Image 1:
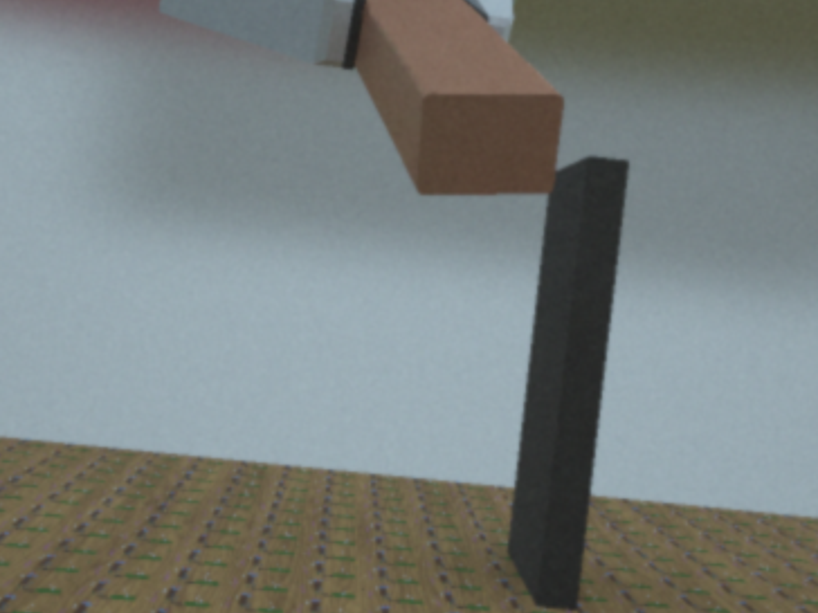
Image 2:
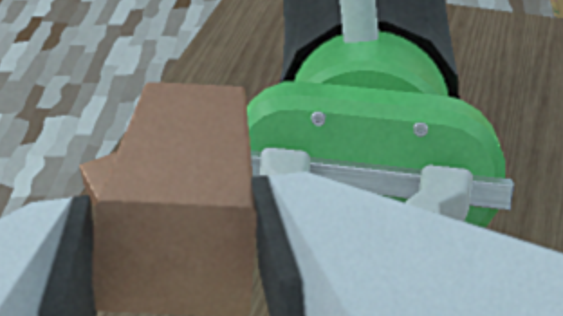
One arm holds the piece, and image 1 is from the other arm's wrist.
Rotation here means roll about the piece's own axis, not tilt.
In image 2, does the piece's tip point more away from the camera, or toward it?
Away
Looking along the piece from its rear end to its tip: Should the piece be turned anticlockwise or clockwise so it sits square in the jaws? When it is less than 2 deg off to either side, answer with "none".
Anticlockwise
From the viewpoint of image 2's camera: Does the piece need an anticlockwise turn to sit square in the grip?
Yes
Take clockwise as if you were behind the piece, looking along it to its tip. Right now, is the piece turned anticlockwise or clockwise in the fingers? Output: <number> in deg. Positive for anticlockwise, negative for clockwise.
-8
